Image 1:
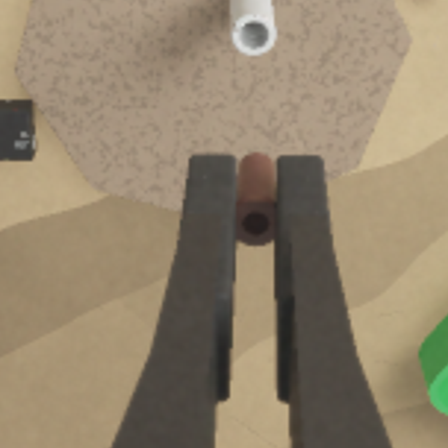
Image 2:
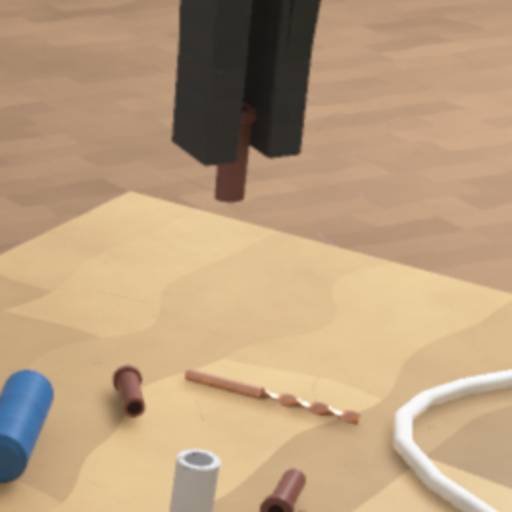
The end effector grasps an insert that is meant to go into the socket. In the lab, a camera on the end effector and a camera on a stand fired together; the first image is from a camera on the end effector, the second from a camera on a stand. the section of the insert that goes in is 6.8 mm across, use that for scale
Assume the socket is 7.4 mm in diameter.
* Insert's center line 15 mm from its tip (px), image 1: (255, 207)
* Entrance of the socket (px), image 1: (253, 35)
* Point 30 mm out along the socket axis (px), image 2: (214, 350)
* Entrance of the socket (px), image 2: (198, 458)
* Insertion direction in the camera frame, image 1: [-0.03, -0.48, 0.88]
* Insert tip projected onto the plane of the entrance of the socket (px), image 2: (191, 459)
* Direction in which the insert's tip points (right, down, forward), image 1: [0.01, -0.45, 0.89]
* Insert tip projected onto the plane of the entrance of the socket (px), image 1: (246, 35)
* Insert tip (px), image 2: (229, 197)
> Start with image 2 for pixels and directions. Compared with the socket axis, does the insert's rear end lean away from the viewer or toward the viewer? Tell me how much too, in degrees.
0°
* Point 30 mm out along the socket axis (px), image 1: (258, 85)
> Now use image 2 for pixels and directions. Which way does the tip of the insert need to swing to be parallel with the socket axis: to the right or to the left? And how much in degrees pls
Left, 3°
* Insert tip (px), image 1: (256, 168)
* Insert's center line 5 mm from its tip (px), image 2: (231, 176)
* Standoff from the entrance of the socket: 6.87 cm
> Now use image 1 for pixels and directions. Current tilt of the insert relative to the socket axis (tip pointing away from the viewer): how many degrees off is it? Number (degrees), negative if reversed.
+2
